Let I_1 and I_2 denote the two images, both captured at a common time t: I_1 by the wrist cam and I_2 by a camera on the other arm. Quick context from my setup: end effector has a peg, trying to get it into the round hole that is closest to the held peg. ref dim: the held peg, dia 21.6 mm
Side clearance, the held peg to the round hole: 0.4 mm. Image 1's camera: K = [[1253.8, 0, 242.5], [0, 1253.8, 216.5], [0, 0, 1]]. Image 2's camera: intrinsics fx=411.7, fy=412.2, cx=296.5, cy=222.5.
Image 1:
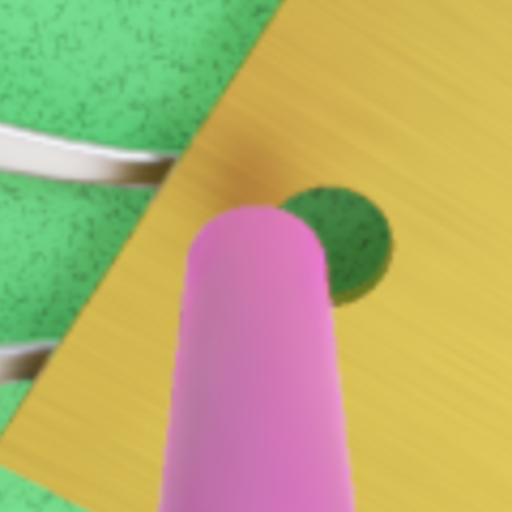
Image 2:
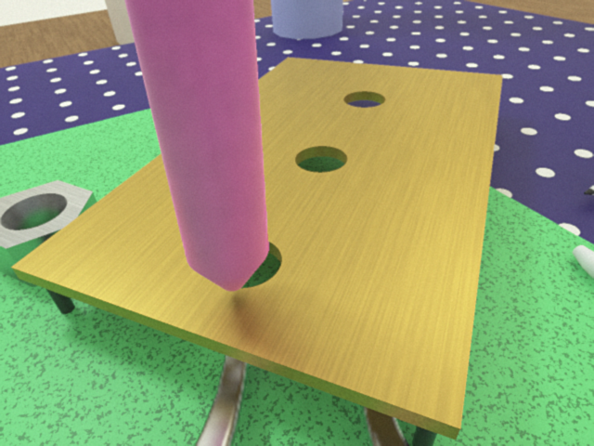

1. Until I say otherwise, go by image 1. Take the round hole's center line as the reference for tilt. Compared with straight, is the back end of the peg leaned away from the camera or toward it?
Away from the camera
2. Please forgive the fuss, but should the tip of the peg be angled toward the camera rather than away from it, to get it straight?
No
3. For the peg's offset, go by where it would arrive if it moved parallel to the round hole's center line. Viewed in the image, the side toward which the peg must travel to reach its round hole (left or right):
Right
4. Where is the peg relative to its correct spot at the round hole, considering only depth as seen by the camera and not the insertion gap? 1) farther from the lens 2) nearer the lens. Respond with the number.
2
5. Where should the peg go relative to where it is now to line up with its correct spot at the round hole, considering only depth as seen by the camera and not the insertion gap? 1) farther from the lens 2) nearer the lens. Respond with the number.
1
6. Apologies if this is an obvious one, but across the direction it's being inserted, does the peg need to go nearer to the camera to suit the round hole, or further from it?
further
